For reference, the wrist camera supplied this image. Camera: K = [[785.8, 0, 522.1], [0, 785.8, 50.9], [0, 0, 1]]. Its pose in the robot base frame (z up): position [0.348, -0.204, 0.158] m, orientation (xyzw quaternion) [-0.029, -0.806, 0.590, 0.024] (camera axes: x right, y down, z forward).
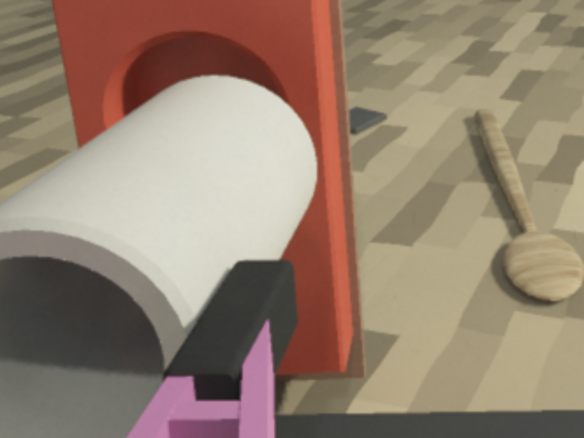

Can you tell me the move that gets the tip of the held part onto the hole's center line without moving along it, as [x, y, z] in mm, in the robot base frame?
[12.3, 0.0, 0.5]
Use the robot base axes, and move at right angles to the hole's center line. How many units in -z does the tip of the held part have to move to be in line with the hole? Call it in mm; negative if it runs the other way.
0
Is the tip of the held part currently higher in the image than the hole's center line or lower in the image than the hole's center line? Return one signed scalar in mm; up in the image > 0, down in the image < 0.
-1
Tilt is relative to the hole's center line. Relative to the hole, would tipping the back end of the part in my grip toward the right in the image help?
Yes
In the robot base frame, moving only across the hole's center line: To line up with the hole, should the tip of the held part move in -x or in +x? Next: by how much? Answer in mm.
+x, 12 mm
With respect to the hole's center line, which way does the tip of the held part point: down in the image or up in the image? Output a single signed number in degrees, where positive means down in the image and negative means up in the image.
+4
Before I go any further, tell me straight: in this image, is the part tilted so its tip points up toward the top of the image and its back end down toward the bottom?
No
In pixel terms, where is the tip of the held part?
(222, 165)
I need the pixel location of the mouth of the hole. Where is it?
(198, 118)
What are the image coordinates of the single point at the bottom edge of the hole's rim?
(208, 192)
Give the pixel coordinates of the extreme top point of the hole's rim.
(188, 39)
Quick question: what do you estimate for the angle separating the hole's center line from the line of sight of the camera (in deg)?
28 degrees
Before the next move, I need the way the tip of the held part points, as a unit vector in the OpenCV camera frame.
[-0.03, -0.24, 0.97]
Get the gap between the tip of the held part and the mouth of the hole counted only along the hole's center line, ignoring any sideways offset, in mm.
25 mm
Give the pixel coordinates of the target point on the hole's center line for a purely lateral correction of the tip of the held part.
(159, 165)
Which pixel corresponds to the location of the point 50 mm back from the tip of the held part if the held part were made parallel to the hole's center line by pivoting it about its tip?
(121, 320)
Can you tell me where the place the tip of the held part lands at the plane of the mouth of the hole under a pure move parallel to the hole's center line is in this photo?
(253, 118)
